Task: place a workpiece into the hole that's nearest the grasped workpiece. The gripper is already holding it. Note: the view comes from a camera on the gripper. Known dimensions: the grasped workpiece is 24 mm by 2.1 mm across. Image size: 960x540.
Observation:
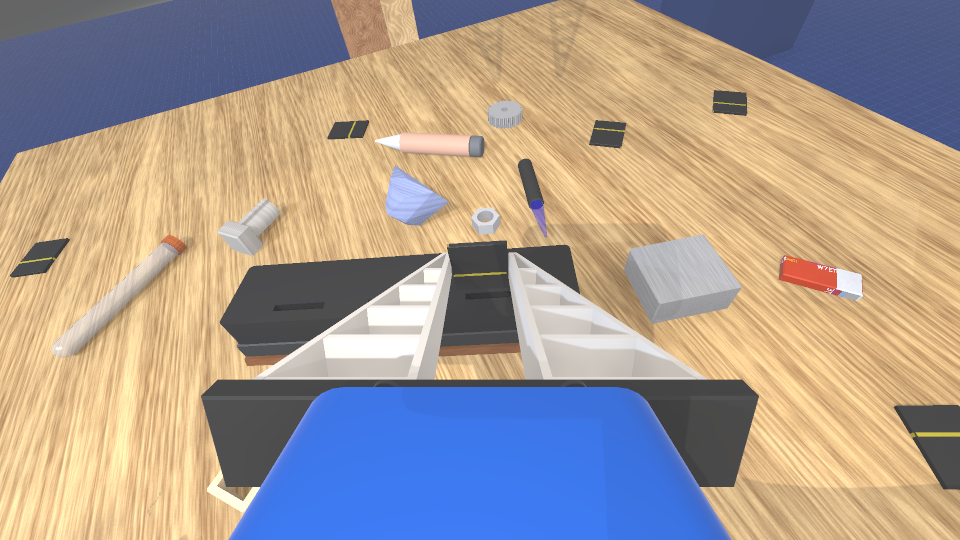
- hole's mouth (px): (492, 295)
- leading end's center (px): (482, 287)
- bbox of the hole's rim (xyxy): [465, 290, 519, 299]
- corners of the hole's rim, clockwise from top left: (465, 293), (518, 290), (519, 296), (465, 299)
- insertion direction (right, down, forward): [0.10, 0.69, 0.72]
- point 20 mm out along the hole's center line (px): (488, 266)
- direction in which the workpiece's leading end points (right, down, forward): [0.08, 0.58, 0.81]
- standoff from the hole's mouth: 7.8 mm
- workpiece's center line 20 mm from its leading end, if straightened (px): (478, 256)
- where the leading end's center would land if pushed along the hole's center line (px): (484, 298)

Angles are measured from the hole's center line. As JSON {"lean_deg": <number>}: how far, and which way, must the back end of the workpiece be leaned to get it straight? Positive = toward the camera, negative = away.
{"lean_deg": -8}

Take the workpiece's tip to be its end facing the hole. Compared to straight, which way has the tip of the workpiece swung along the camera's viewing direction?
Away from the camera

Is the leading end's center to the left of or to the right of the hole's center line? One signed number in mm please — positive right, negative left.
-3.8

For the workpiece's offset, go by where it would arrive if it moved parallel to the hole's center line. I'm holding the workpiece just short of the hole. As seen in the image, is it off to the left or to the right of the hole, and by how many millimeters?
To the left, 3.8 mm

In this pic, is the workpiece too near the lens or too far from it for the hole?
Too near

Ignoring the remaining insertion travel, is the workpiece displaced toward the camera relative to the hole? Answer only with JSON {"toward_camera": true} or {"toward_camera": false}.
{"toward_camera": true}
